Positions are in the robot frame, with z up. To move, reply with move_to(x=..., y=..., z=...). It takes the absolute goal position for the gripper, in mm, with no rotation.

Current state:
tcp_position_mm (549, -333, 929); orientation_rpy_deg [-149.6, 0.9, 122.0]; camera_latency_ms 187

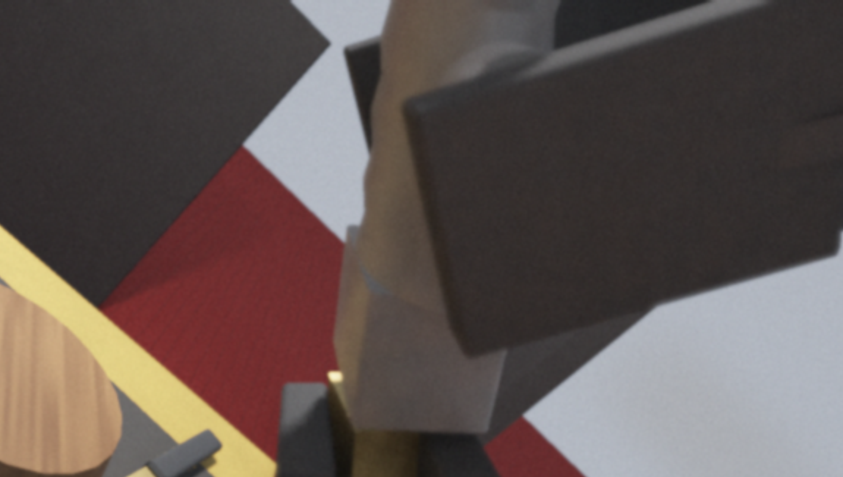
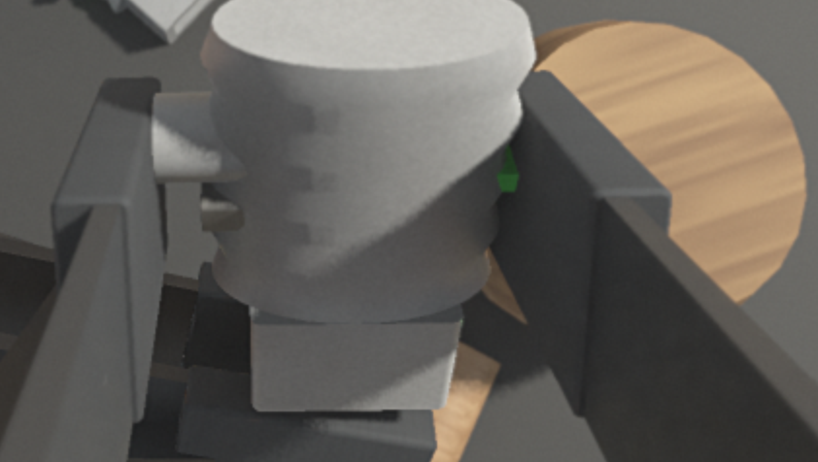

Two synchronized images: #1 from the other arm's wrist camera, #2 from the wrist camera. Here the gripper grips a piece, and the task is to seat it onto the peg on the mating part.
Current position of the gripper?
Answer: (549, -333, 929)
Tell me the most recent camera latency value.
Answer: 187 ms
